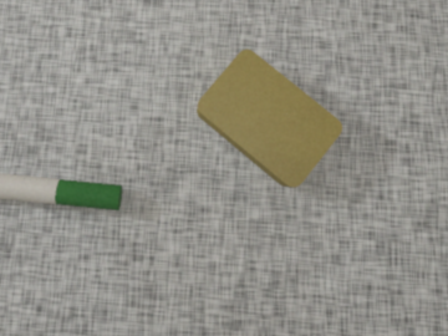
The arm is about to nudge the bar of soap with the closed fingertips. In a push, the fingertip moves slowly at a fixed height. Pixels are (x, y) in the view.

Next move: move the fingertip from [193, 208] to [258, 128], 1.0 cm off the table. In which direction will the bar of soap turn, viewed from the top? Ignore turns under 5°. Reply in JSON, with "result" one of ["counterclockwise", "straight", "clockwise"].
{"result": "straight"}
